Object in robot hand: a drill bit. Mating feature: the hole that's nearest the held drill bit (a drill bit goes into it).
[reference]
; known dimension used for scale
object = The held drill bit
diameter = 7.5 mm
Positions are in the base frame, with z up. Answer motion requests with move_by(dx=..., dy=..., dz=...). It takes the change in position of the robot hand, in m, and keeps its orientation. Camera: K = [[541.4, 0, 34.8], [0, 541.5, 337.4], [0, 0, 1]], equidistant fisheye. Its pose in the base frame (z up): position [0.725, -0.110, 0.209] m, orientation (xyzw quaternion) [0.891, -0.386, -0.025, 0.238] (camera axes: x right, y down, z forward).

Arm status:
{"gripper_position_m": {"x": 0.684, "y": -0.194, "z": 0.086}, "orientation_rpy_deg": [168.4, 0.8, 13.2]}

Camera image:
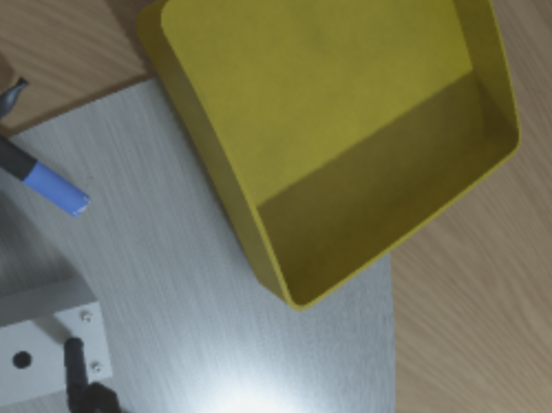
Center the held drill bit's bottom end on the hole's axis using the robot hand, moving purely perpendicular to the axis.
move_by(dx=0.000, dy=-0.001, dz=0.000)

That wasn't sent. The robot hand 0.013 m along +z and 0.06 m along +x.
move_by(dx=0.060, dy=0.000, dz=0.013)
